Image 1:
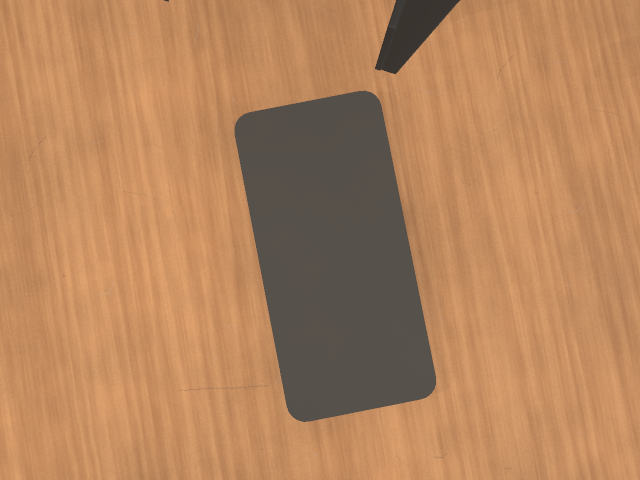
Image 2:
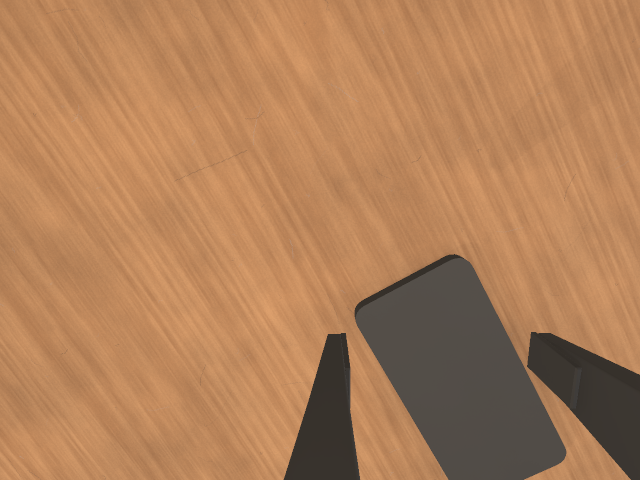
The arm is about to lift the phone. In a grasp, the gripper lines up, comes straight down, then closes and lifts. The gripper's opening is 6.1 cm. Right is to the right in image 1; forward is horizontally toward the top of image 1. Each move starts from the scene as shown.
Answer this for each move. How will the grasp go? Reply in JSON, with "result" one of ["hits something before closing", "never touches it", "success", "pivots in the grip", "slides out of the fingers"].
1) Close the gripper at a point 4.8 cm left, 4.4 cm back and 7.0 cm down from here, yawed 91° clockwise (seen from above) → {"result": "never touches it"}
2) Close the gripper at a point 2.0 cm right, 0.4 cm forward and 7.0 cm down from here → {"result": "slides out of the fingers"}
